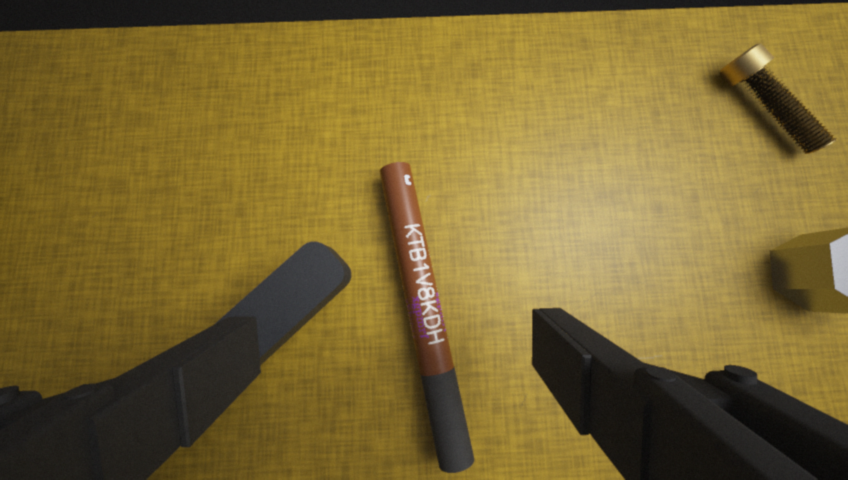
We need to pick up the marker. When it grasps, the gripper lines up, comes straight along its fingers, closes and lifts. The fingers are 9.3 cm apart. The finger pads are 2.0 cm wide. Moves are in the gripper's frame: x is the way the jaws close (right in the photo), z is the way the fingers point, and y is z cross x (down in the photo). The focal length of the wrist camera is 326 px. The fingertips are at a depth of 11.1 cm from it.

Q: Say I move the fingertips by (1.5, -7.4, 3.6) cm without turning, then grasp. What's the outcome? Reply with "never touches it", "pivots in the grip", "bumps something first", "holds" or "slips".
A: never touches it

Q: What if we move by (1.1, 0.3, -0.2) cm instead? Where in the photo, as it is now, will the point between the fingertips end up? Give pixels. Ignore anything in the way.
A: (427, 351)

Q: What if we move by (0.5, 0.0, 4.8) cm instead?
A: (414, 299)

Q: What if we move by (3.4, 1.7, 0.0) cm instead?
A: (494, 386)

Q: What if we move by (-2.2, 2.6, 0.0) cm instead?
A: (336, 412)

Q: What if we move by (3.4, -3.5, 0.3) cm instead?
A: (492, 234)

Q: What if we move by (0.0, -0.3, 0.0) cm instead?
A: (395, 333)
